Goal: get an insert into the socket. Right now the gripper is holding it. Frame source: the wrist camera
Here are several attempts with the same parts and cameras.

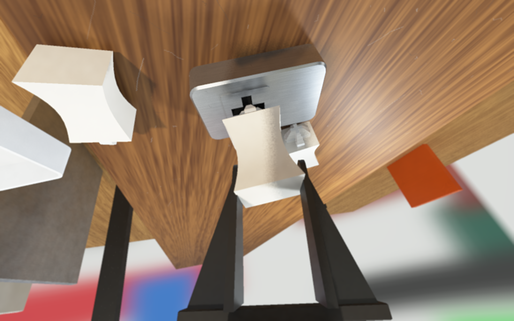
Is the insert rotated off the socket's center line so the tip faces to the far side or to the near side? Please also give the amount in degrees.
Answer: 1° to the near side
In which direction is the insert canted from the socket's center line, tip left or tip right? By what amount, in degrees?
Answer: 1° left
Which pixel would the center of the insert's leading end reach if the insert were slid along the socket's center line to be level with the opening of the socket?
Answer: (247,101)
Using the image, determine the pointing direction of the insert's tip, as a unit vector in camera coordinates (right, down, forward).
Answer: [-0.21, -0.85, 0.48]

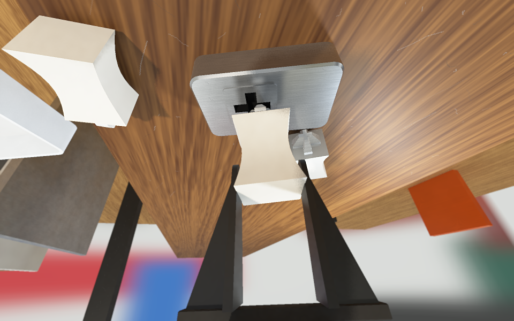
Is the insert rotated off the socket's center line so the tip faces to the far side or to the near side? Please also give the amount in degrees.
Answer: 1° to the near side
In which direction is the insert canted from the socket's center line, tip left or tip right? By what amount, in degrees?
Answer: 3° left
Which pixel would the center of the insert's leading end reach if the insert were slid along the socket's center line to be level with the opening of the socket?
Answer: (259,109)
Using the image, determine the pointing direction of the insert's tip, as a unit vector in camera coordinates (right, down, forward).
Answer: [-0.09, -0.86, 0.50]
